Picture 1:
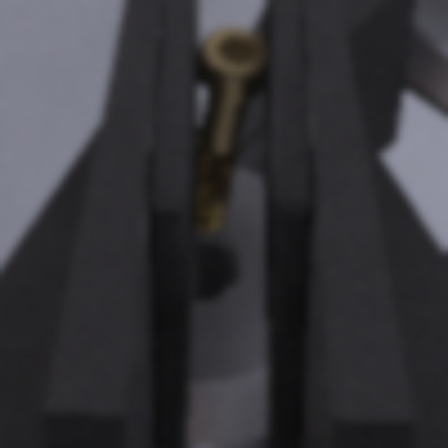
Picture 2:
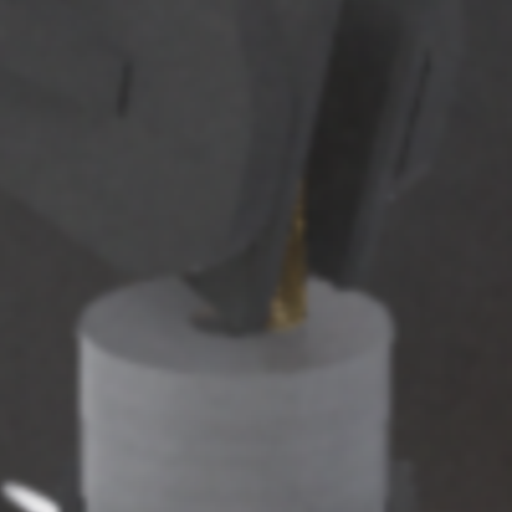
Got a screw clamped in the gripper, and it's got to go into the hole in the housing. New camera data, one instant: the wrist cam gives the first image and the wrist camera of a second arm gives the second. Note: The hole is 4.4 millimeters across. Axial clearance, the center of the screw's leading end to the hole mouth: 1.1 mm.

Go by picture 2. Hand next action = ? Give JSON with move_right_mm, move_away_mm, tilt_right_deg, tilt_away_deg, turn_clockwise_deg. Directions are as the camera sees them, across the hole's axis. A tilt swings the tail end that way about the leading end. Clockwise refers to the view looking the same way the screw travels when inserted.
{"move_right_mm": -2.3, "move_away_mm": 2.5, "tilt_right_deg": 3, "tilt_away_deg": 15, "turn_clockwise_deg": 0}
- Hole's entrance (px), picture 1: [205, 268]
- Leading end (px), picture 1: [205, 216]
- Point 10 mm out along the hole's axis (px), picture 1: [192, 198]
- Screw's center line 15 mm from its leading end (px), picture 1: [231, 75]
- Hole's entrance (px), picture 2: [235, 320]
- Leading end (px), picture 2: [279, 316]
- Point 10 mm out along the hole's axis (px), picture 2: [235, 134]
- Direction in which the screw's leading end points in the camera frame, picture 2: [0.05, 0.81, 0.58]
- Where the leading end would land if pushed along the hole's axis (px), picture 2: [279, 336]
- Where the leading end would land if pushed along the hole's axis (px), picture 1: [206, 224]
